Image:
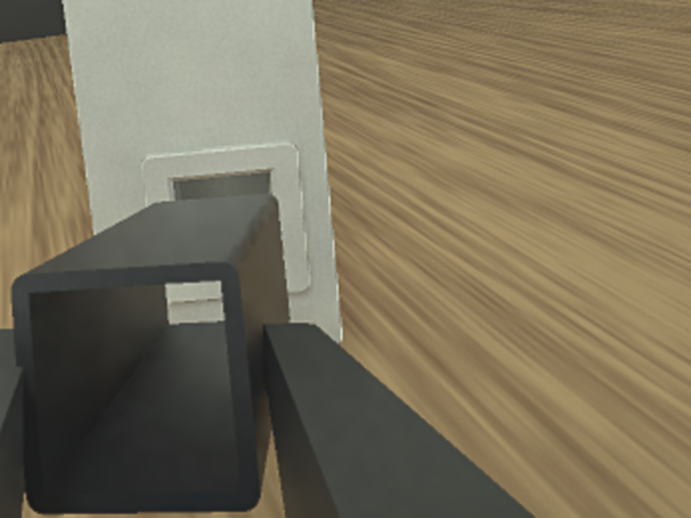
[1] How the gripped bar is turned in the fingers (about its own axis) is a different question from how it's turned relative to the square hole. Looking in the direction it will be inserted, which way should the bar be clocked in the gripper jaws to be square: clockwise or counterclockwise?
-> Clockwise
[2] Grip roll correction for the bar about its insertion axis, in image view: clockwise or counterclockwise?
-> clockwise
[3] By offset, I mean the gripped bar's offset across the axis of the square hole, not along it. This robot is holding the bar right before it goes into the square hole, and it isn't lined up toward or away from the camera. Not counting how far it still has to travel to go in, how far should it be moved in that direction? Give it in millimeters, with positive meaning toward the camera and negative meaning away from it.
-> -15 mm
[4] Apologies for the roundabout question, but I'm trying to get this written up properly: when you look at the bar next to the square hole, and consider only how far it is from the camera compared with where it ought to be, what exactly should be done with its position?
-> Move it farther from the camera
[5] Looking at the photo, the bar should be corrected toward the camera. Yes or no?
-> No
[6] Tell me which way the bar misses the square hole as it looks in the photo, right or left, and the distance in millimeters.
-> Left, 2 millimeters
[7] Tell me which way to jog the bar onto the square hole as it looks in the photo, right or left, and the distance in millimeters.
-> Right, 2 millimeters
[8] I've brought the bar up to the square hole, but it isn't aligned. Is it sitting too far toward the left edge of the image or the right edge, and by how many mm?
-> The left edge, 2 mm
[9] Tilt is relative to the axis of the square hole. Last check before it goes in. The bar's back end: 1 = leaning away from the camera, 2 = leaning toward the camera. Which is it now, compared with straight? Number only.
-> 2
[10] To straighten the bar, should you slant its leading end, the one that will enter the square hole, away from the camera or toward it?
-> toward
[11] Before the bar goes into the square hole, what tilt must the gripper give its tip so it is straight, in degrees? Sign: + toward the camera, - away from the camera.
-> +13°
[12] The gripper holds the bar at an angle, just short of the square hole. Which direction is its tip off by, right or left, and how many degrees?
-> Right, 7 degrees
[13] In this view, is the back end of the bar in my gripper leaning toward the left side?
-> Yes
